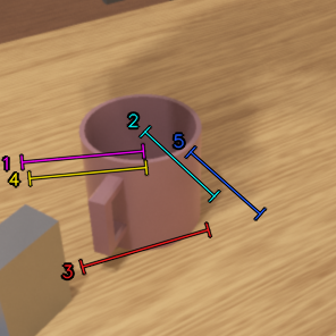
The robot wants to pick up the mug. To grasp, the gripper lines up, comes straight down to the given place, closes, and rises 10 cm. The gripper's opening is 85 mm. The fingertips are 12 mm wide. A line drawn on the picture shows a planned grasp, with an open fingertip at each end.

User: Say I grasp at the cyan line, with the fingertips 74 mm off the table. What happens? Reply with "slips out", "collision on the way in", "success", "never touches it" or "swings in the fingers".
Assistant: success
